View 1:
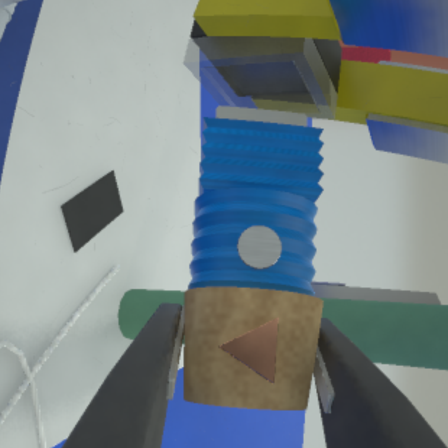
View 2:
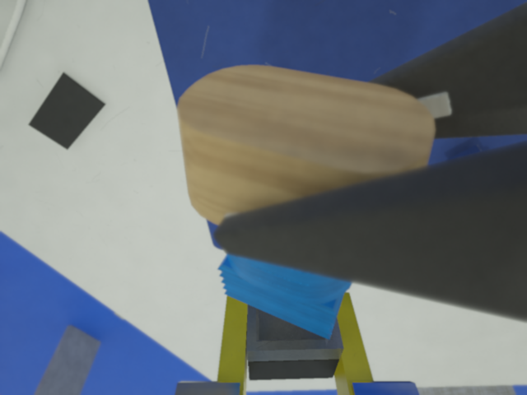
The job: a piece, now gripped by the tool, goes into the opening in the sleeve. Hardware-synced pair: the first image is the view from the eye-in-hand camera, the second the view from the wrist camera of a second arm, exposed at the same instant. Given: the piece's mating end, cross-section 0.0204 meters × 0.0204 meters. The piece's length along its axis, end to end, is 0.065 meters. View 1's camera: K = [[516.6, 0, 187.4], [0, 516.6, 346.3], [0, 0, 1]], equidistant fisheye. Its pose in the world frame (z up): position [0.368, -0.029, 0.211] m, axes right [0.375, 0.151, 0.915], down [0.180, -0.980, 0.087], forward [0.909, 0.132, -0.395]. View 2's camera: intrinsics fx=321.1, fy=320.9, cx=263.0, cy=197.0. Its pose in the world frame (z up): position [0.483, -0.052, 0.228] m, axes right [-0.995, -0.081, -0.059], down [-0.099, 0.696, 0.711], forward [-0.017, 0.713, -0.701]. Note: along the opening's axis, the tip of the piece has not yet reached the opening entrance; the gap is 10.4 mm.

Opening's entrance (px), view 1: (263, 90)
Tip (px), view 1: (257, 127)
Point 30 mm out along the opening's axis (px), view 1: (243, 200)
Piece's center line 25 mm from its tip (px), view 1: (253, 225)
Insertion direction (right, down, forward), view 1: [0.19, -0.98, 0.02]
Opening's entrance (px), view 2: (291, 305)
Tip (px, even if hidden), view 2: (290, 288)
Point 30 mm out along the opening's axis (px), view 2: (297, 247)
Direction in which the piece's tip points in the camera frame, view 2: [0.04, 0.68, 0.73]
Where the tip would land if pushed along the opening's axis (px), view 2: (288, 305)
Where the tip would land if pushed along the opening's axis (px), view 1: (263, 92)
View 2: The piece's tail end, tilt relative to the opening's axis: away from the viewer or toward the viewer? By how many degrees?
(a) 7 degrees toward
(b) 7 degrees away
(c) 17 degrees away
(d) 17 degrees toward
a
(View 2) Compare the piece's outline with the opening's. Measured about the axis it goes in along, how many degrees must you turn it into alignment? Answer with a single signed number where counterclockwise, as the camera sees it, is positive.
+27 degrees
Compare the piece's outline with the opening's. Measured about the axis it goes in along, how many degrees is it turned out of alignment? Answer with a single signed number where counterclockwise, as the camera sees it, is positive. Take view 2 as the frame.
-27 degrees
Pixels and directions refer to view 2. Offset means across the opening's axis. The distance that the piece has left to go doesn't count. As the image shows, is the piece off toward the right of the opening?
No
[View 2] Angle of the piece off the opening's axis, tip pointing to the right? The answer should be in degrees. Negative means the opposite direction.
1
